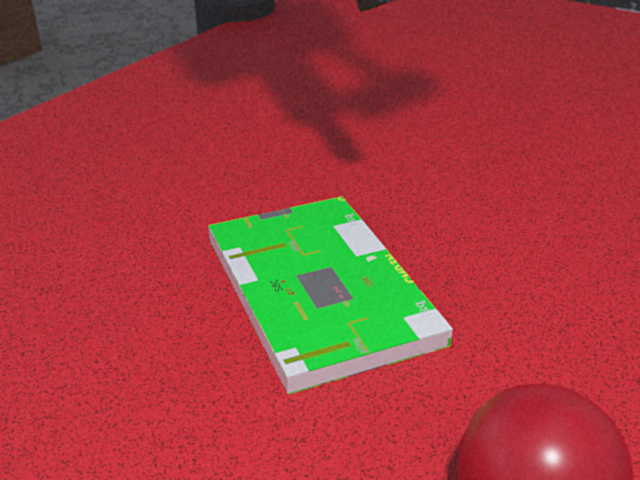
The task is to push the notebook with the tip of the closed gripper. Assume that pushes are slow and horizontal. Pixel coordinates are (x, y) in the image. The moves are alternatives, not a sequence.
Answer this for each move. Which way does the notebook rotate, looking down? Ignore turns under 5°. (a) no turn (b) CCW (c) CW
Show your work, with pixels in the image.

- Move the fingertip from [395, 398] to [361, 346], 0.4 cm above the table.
Center of mass: [319, 280]
The line of the push goes through the center of mass.
That leaves almost no lever to turn it.
Answer: a

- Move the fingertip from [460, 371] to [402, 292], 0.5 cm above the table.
Center of mass: [319, 280]
Looking along the push, its line passes 4.0 cm right of the center of mass.
Pushing on the right turns it counterclockwise.
Answer: b

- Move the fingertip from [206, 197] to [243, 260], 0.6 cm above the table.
Center of mass: [319, 280]
Looking along the push, its line passes 3.3 cm right of the center of mass.
Pushing on the right turns it counterclockwise.
Answer: b

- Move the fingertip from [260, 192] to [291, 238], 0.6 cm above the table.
Center of mass: [319, 280]
The line of the push goes through the center of mass.
That leaves almost no lever to turn it.
Answer: a

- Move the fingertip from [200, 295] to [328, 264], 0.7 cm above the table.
Center of mass: [319, 280]
Looking along the push, its line passes 1.1 cm left of the center of mass.
Pushing on the left turns it clockwise.
Answer: c
